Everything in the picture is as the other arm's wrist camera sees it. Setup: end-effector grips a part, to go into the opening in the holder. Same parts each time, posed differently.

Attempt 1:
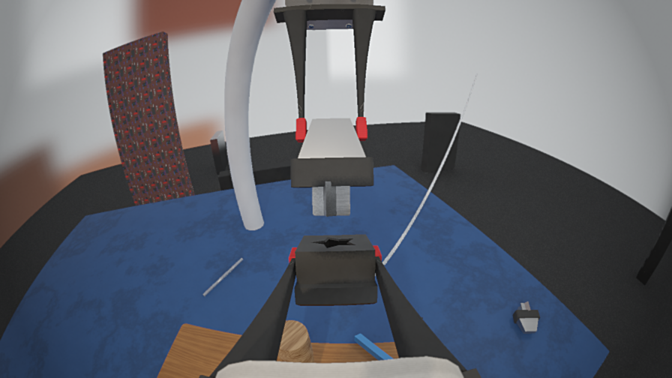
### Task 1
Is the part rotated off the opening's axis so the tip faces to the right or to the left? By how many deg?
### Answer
0°
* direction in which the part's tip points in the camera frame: [0.02, 1.00, -0.01]
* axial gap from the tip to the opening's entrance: 16.5 mm

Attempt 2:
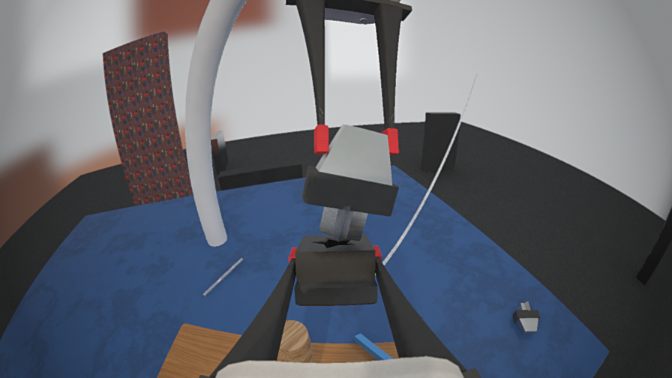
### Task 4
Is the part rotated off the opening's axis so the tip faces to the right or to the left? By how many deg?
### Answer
left, 14°
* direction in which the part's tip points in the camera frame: [-0.22, 0.95, 0.21]
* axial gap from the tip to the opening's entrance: 6.2 mm

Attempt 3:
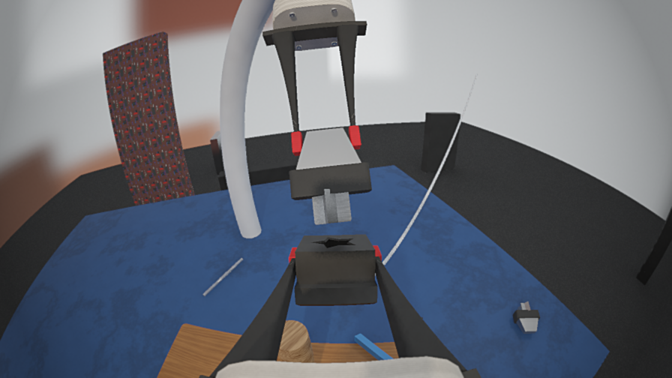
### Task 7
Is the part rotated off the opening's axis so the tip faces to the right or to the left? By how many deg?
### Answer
right, 5°
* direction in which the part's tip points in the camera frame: [0.11, 0.99, -0.11]
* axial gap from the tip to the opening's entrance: 11.0 mm

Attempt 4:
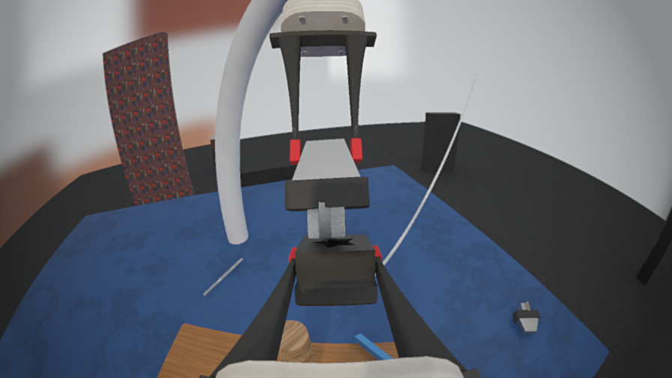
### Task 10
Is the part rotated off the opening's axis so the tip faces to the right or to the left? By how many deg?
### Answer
right, 1°
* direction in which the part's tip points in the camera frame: [0.04, 0.99, -0.16]
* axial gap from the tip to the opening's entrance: 2.7 mm

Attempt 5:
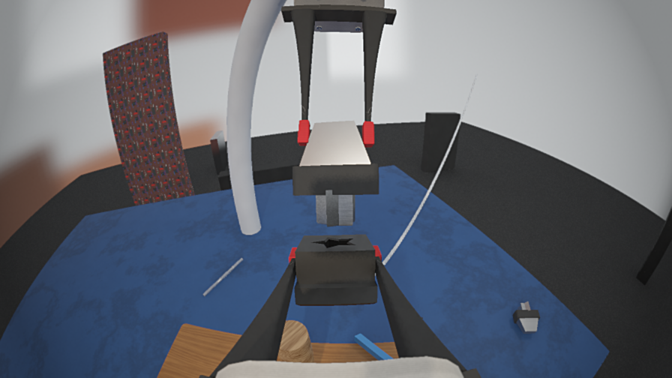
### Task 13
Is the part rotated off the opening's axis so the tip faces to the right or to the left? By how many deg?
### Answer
0°
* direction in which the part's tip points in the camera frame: [0.02, 1.00, 0.04]
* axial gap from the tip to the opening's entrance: 11.7 mm

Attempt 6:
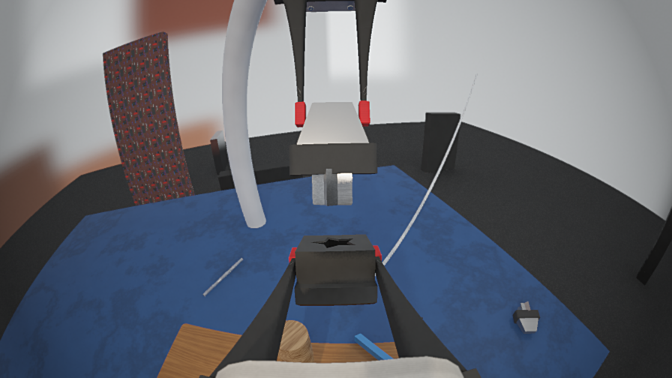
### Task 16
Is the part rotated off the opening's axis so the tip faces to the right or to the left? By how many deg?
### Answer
0°
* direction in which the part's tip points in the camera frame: [0.02, 1.00, 0.04]
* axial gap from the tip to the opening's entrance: 24.4 mm

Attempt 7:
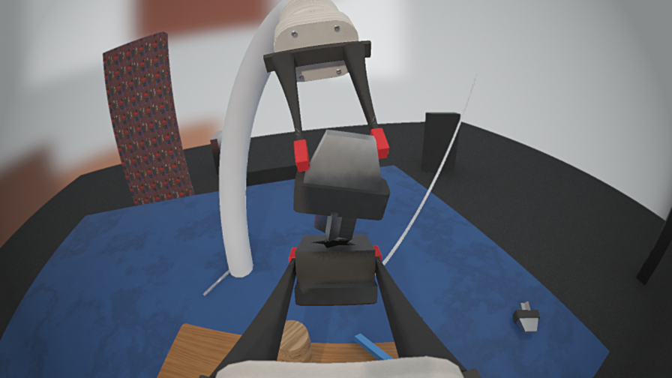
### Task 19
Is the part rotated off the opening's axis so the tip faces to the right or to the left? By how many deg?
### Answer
left, 9°
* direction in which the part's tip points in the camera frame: [-0.14, 0.84, 0.53]
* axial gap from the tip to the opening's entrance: 7.3 mm
